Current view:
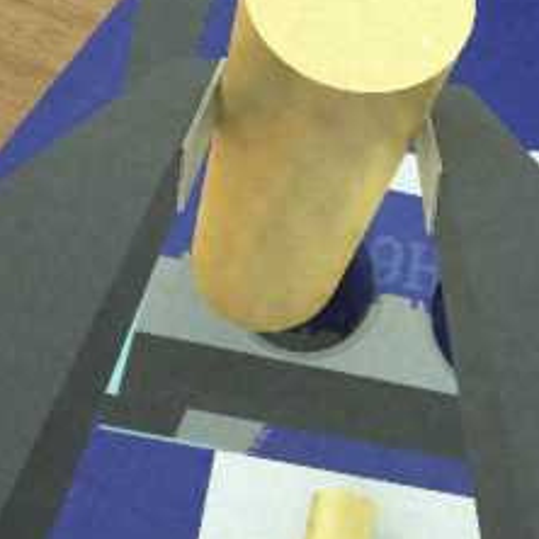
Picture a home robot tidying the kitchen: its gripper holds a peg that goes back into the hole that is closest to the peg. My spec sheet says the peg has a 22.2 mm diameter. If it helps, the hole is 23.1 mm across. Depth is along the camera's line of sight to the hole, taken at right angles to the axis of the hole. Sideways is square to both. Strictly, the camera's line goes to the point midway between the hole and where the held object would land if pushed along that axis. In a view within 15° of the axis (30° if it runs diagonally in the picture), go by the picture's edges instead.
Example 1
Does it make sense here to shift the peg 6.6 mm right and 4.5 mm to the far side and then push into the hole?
Yes. It's already straight, so go ahead.
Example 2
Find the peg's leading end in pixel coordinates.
(267, 255)
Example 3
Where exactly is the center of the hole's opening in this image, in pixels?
(306, 275)
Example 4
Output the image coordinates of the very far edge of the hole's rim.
(336, 213)
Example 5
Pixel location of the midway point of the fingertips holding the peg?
(320, 92)
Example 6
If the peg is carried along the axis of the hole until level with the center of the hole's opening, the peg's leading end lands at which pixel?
(255, 281)
